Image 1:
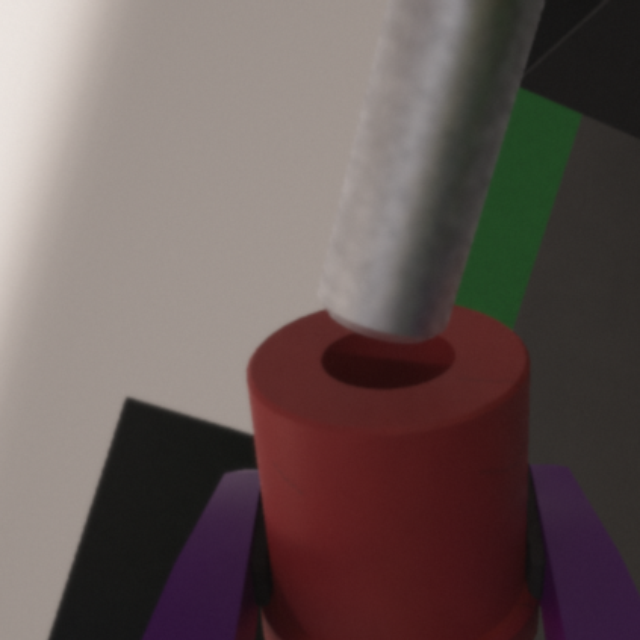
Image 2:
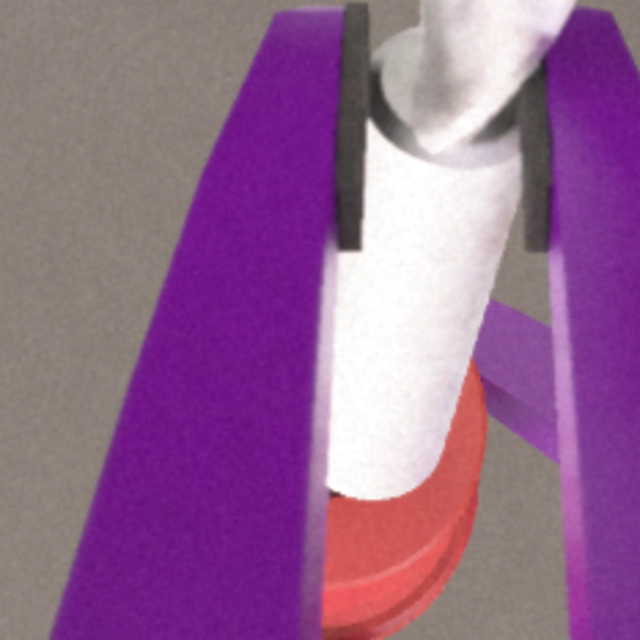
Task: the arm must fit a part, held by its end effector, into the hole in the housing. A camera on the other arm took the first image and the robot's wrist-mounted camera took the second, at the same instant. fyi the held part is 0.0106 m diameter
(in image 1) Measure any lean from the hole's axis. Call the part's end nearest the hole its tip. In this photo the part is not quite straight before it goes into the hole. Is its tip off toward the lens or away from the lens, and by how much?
Toward the lens, 5°
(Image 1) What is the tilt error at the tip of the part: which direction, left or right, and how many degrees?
Left, 17°
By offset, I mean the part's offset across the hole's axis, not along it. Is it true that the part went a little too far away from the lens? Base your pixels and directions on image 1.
No
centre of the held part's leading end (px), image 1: [379, 320]
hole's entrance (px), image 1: [388, 356]
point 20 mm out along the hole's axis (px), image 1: [375, 120]
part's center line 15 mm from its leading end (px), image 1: [429, 133]
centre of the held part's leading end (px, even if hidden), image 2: [368, 437]
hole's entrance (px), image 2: [325, 419]
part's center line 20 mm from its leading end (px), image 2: [407, 281]
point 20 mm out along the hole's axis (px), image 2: [332, 352]
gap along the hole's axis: 5.2 mm
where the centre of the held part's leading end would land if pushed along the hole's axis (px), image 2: [365, 452]
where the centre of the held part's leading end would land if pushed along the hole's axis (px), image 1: [382, 378]
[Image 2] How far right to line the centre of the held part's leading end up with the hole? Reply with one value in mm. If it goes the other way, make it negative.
-3.0
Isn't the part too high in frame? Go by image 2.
No
